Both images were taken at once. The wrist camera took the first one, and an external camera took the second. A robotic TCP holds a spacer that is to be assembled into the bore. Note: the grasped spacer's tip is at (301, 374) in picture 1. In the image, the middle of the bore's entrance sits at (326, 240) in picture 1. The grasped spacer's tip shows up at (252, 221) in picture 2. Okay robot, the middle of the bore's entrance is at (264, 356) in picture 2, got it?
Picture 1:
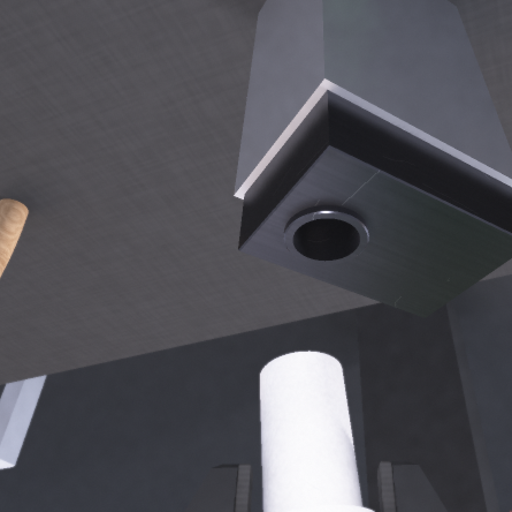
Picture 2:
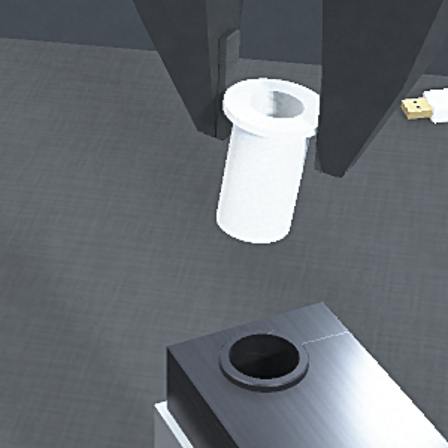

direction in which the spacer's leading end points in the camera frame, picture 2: [-0.08, 0.77, 0.63]
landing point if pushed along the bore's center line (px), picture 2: (246, 343)
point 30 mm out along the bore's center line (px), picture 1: (329, 341)
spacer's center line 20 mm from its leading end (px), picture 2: (267, 151)
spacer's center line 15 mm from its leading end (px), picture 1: (307, 443)
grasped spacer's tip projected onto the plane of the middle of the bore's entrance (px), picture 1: (303, 236)
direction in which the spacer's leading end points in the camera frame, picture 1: [-0.11, -0.65, 0.76]

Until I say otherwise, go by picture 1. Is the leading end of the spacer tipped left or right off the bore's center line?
left

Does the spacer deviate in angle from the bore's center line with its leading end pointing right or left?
left
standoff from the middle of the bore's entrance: 39 mm
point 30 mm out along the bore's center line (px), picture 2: (270, 262)

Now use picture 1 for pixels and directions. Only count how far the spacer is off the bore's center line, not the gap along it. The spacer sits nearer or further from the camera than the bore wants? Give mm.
Nearer, 2 mm.

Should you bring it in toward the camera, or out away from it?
Out away from it

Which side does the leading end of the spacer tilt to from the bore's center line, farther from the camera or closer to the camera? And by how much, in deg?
5° farther

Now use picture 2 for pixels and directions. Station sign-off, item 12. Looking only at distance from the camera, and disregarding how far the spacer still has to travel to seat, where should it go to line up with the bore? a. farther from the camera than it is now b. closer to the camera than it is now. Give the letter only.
b

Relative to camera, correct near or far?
Near
